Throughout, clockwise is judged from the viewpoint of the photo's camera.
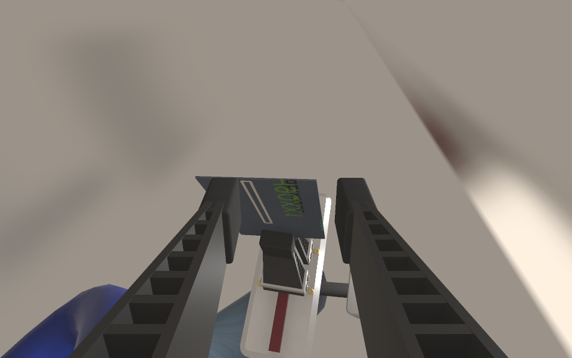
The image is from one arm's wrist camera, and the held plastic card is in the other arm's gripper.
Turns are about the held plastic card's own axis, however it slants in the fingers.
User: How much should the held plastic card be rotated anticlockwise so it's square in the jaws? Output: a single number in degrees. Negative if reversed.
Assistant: -4
